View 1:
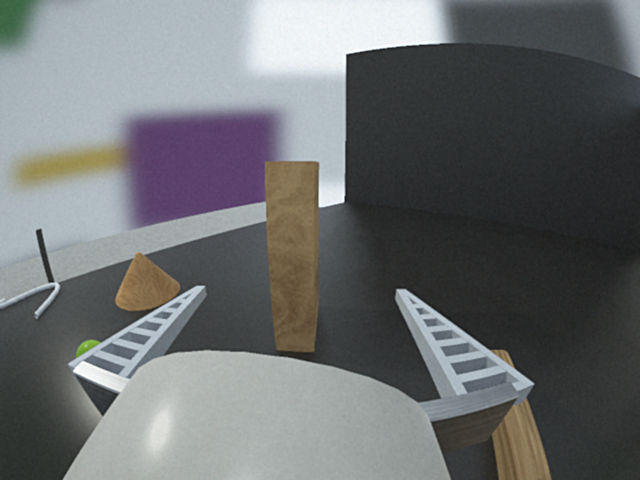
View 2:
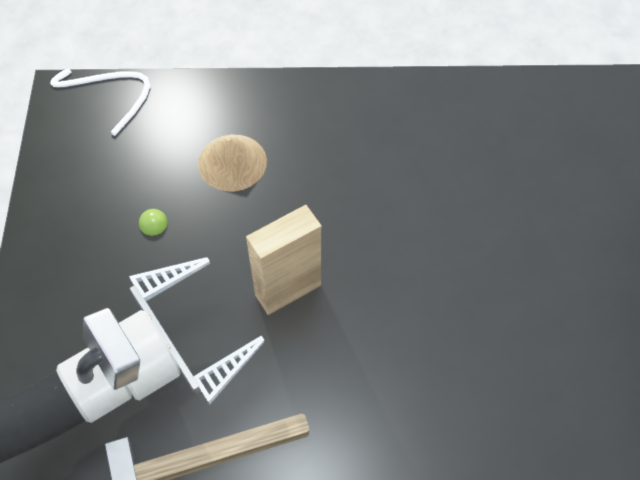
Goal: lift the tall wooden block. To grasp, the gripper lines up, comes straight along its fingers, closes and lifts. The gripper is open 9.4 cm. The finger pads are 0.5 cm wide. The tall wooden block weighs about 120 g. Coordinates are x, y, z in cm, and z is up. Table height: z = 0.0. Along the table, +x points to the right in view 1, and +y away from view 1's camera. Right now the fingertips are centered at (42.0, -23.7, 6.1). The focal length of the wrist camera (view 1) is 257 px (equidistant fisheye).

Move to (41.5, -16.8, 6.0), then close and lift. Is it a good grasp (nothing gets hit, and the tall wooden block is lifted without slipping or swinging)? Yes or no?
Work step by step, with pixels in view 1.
Open fingertips: (236, 249) and (364, 251)
Their height above the table: 6.0 cm
Way in: clear.
The fingers overlap it by 3.9 cm from their tips.
Width at the pads: 2.6 cm
Once gripped, the pads press on it head-on.
Weight: about 120 g
Center of mass: (297, 252)
The pads can hold that.
Answer: Yes
